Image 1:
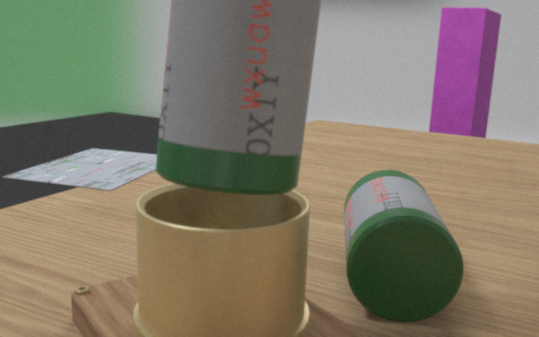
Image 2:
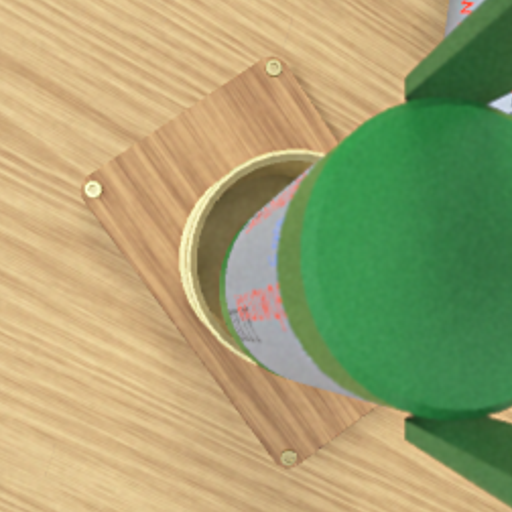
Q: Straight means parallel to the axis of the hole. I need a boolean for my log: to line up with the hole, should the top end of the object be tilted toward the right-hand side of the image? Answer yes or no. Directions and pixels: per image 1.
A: no
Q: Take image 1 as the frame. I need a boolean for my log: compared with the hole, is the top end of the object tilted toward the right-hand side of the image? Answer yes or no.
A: yes
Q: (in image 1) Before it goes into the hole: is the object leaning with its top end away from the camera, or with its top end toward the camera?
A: away
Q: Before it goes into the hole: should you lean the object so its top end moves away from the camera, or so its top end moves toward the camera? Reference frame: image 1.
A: toward
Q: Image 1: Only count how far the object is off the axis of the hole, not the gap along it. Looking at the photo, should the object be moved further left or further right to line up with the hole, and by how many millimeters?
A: Further left, 0.9 mm
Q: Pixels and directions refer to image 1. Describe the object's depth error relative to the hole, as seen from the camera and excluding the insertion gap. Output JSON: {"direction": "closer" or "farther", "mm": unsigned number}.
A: {"direction": "closer", "mm": 8.1}
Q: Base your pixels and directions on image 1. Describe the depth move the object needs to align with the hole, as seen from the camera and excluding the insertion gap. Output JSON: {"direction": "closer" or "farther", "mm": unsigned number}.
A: {"direction": "farther", "mm": 8.1}
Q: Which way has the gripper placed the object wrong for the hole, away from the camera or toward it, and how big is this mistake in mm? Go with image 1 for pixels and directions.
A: Toward the camera, 8.1 mm.
